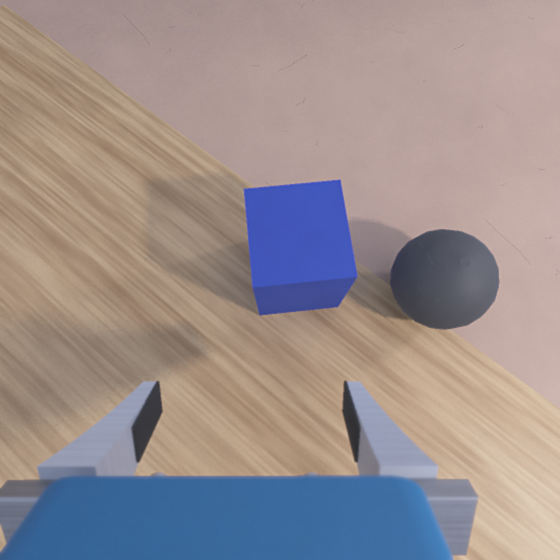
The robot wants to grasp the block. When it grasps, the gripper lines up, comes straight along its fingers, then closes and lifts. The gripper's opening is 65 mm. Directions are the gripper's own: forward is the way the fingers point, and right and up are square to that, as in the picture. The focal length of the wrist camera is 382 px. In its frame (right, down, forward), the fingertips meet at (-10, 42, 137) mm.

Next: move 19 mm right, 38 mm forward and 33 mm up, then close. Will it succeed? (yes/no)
yes
